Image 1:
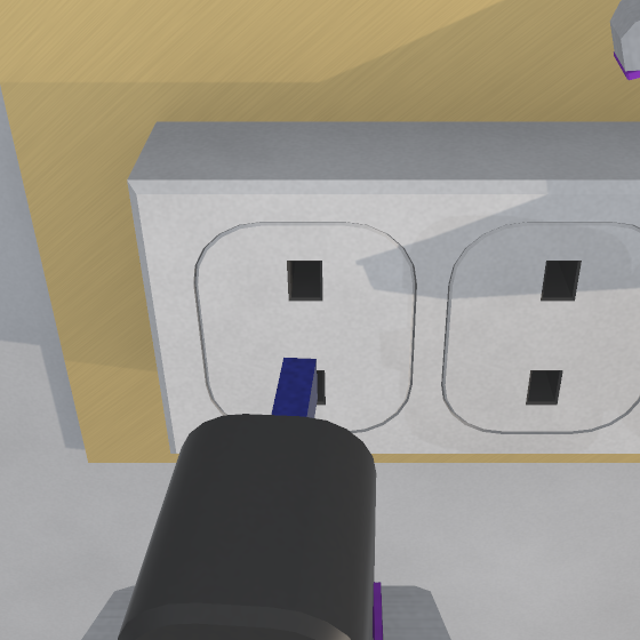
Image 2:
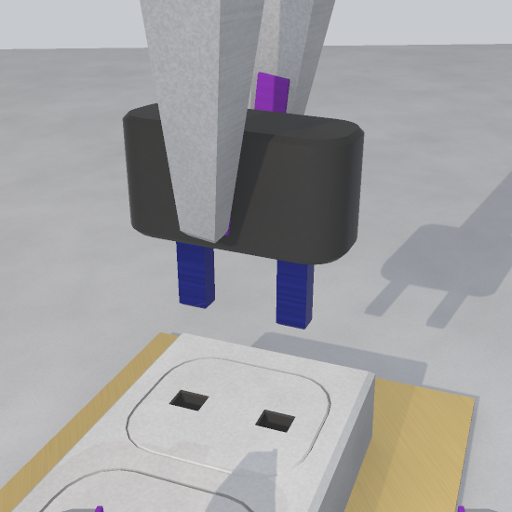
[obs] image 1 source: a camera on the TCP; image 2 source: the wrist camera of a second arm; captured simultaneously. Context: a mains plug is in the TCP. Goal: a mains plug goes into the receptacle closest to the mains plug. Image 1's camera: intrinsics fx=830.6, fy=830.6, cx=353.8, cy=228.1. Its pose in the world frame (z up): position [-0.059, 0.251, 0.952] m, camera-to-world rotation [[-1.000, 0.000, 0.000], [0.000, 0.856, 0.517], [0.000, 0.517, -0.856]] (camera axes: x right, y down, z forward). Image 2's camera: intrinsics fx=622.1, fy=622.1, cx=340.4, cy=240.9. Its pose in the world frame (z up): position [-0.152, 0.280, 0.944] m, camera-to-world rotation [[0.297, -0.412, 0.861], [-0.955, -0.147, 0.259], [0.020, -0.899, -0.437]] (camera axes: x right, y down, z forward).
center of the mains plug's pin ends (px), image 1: (304, 440)
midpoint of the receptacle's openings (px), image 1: (307, 336)
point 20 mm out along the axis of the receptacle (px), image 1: (300, 425)
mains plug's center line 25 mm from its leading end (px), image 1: (275, 614)
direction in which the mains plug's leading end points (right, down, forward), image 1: [0.07, -0.50, 0.86]
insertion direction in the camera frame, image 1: [0.00, -0.52, 0.86]
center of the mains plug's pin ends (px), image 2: (244, 313)
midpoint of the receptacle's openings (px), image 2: (231, 410)
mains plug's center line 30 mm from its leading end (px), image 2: (243, 174)
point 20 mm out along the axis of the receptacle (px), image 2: (226, 338)
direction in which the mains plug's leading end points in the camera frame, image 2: [-0.05, 0.92, 0.38]
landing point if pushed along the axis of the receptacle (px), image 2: (250, 418)
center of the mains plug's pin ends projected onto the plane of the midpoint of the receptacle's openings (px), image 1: (313, 310)
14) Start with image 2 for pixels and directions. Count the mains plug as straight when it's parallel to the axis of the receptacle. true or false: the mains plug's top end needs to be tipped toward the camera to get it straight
true
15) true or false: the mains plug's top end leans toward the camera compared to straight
false
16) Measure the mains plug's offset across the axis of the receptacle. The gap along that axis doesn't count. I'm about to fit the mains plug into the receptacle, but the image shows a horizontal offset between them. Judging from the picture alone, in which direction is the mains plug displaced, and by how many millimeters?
Right, 4.2 mm.
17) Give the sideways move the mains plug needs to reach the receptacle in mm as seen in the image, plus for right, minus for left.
-4.2 mm
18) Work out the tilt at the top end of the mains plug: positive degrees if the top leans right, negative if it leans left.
+2°
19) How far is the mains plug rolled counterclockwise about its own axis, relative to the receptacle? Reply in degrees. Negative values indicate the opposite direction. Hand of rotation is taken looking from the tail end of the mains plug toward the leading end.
0
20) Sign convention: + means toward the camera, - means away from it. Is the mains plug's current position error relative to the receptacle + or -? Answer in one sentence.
The error is +.
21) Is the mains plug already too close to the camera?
Yes
